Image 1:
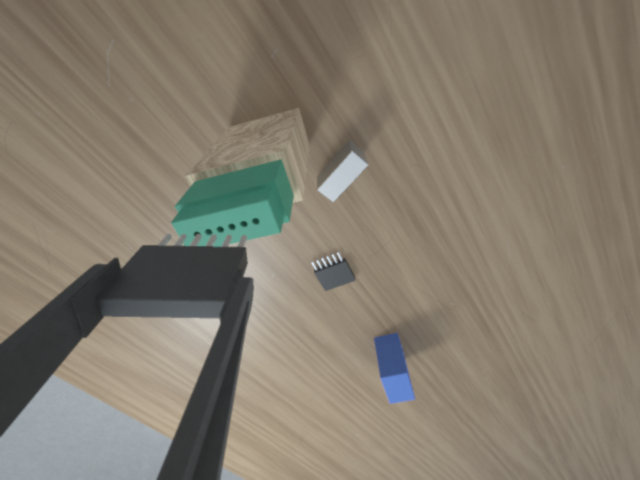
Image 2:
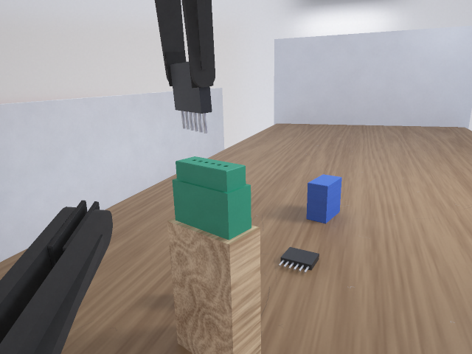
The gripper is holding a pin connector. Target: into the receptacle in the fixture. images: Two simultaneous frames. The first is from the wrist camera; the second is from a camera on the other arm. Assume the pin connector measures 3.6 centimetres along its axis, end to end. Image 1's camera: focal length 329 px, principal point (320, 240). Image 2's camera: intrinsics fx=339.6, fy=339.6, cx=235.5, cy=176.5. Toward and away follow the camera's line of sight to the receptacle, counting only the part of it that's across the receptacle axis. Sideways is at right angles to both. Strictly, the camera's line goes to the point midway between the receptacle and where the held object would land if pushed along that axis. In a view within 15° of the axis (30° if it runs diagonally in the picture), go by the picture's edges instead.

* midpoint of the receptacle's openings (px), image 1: (226, 228)
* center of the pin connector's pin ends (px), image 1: (206, 236)
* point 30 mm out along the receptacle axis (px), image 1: (203, 276)
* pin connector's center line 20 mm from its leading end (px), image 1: (185, 271)
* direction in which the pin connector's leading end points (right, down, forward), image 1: [0.00, -0.51, 0.86]
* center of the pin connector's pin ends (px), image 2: (194, 130)
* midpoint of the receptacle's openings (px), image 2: (209, 162)
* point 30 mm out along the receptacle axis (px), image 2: (206, 109)
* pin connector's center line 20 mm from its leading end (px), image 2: (190, 93)
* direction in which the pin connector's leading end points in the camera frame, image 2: [0.07, 0.95, 0.30]
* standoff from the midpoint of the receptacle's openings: 19.5 mm
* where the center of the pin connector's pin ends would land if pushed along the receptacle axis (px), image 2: (196, 165)
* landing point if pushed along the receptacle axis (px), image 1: (221, 209)

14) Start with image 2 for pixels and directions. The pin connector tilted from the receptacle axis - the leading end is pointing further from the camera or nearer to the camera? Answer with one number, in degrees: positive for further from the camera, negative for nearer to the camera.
1

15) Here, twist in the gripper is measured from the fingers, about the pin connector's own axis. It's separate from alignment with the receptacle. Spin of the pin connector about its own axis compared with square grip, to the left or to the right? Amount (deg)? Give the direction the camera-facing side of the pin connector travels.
4 degrees right

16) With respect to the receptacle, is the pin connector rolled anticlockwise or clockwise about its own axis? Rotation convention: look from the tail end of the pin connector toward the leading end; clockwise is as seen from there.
clockwise

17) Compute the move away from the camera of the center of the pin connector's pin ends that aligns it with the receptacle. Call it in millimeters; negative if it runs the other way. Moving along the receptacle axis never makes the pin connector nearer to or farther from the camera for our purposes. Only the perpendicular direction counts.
4.4

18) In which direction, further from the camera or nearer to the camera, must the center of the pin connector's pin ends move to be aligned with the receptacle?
further

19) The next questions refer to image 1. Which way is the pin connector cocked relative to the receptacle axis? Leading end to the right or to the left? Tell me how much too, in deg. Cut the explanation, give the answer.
1 degree right

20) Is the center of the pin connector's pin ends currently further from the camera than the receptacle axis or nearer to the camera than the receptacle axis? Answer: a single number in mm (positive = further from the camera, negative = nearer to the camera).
-6.9

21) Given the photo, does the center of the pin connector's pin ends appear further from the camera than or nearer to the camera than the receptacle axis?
nearer
